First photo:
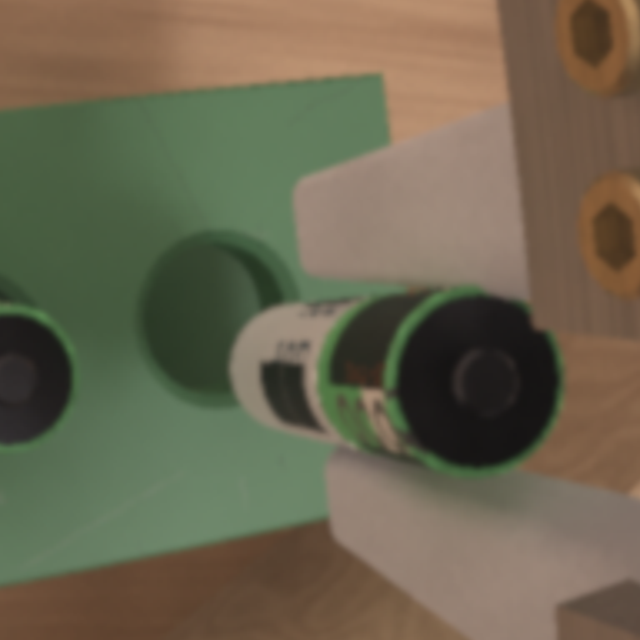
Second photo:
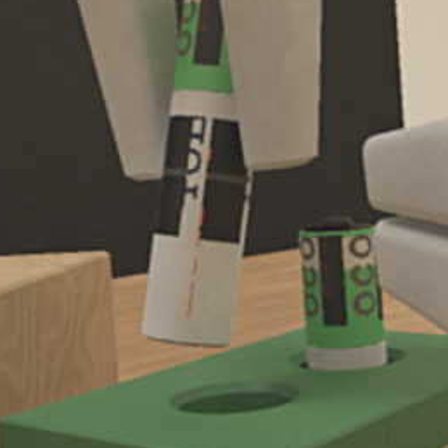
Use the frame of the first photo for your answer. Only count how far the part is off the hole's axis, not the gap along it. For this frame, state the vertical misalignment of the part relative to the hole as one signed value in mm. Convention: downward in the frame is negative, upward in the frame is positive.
-3 mm
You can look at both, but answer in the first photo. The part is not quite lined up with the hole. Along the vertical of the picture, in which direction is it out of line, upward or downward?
Downward
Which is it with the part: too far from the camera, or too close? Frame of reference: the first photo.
Too far from the camera, 4 mm.
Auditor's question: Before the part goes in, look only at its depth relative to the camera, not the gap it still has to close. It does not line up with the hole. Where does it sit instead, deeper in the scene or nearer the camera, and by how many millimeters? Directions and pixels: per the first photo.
Deeper in the scene, 4 mm
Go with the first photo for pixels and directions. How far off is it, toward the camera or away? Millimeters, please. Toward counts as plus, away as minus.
-4 mm
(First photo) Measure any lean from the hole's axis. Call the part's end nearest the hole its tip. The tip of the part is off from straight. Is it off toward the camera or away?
away
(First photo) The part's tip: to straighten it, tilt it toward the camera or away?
Toward, by 12°.
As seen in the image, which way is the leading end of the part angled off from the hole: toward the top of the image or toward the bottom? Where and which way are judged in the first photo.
bottom
